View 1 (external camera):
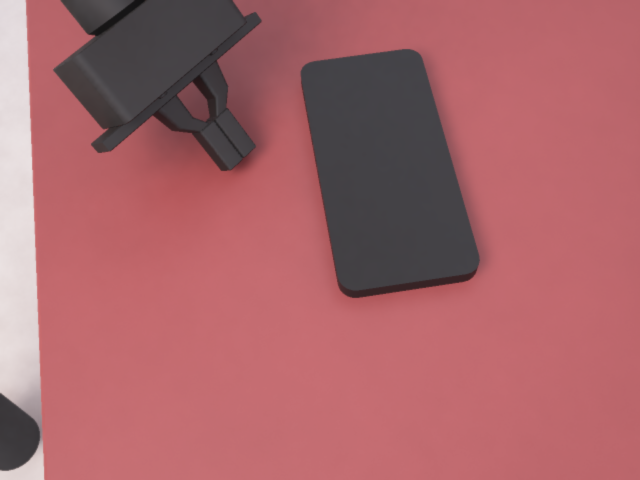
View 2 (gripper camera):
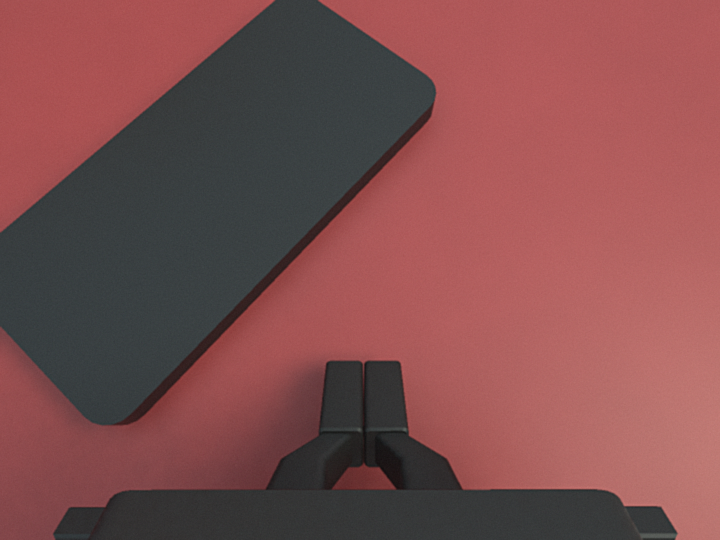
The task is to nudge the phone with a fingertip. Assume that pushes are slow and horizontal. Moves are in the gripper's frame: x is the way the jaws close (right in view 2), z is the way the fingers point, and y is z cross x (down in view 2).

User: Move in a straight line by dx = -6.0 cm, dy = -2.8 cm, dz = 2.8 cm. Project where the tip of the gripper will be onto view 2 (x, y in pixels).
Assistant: (161, 241)

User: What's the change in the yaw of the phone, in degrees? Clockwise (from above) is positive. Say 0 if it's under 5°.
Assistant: 27

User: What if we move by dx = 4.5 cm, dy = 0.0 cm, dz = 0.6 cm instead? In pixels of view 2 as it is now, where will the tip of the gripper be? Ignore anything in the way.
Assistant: (522, 364)

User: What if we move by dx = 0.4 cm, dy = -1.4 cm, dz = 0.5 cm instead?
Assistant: (379, 324)
